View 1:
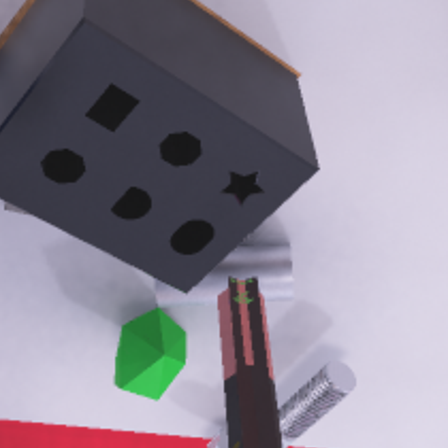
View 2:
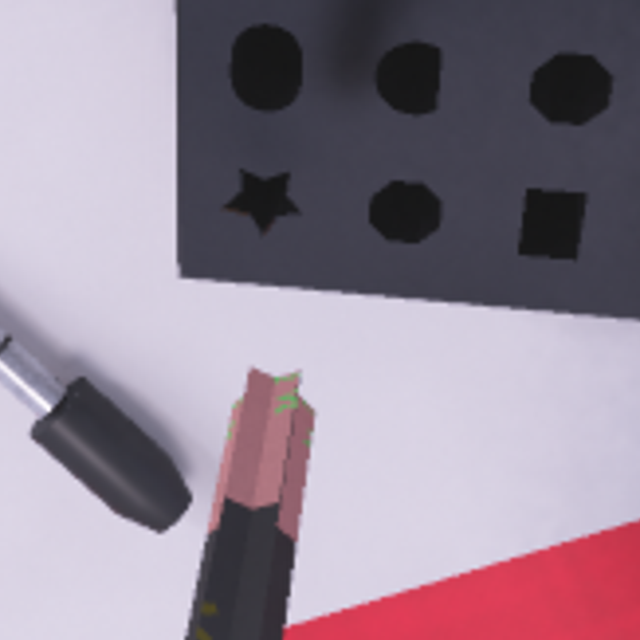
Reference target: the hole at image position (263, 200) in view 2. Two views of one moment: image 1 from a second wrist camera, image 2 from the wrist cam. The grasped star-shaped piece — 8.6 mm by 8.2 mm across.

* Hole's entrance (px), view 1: (243, 187)
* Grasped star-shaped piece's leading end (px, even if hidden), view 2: (275, 394)
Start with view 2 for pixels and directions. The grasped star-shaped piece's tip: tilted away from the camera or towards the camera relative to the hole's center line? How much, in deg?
0°
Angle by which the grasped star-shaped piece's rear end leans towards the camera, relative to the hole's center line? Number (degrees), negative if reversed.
0
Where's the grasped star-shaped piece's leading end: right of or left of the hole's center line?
Right
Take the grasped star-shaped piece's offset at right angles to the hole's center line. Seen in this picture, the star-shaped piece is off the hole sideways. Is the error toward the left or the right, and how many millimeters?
Toward the right, 6 mm
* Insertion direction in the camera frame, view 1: [-0.07, -0.72, 0.69]
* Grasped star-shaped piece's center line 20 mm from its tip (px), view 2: (252, 521)
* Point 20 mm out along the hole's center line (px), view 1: (252, 250)
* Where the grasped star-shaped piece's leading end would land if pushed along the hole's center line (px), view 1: (224, 169)
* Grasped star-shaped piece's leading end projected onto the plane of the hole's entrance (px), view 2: (314, 215)
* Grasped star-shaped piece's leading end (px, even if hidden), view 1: (240, 289)
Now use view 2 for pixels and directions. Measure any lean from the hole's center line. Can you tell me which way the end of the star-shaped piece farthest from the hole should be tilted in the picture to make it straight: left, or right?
Left
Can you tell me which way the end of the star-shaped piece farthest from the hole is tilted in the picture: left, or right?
Right
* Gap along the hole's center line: 36 mm
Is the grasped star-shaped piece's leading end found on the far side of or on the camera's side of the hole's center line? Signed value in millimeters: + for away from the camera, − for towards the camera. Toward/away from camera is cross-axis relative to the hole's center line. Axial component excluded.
0
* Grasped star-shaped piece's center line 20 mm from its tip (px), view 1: (249, 371)
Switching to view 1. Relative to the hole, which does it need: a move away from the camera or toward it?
away
